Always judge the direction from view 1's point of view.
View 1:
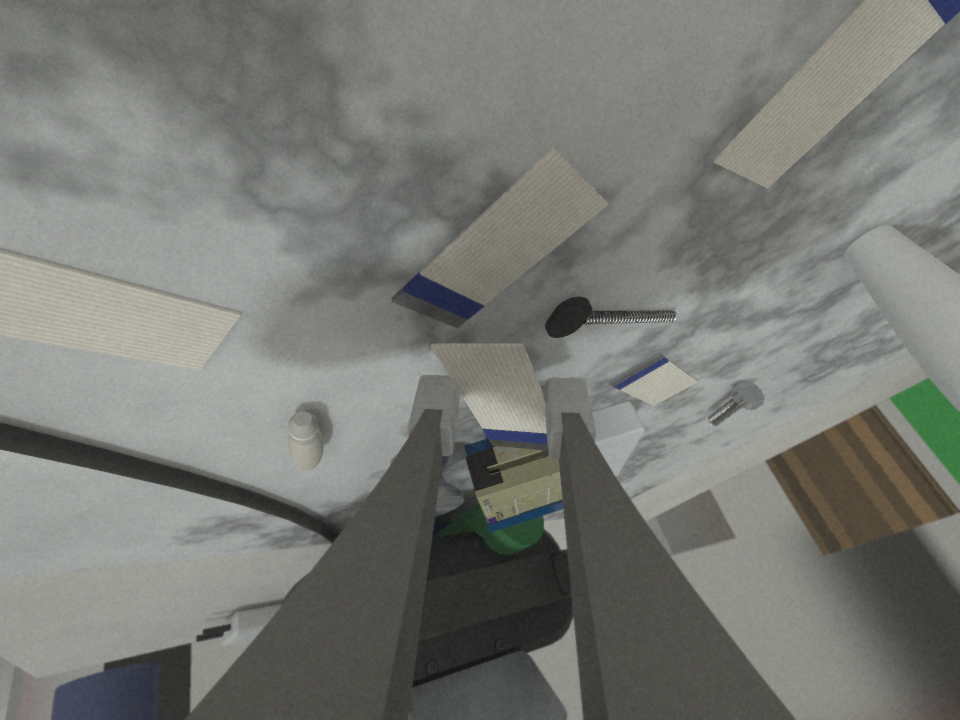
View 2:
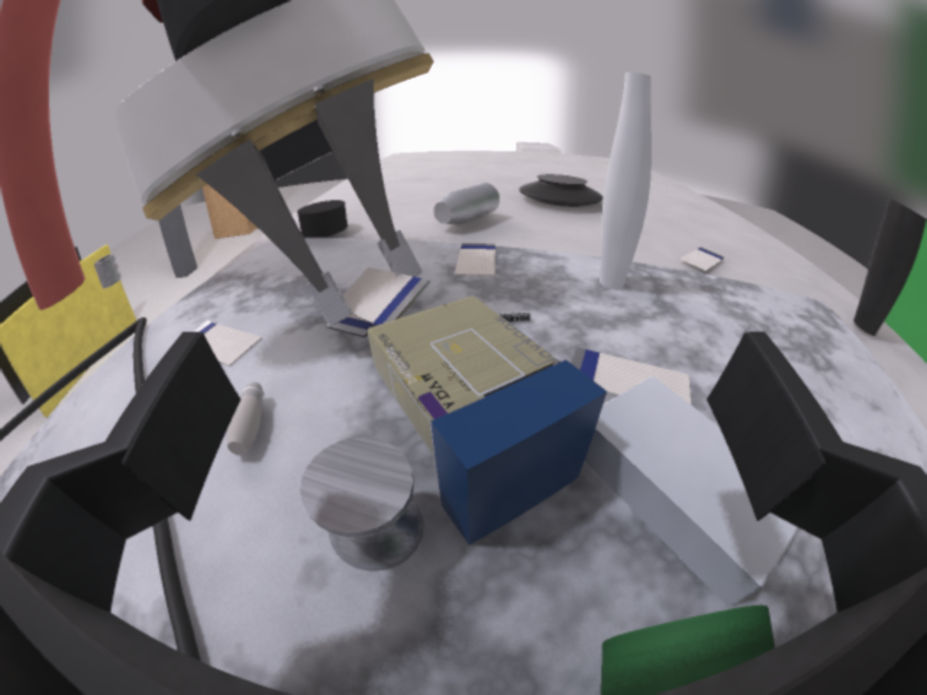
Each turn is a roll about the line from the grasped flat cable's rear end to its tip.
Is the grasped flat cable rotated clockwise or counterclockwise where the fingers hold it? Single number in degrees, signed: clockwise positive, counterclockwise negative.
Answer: 13
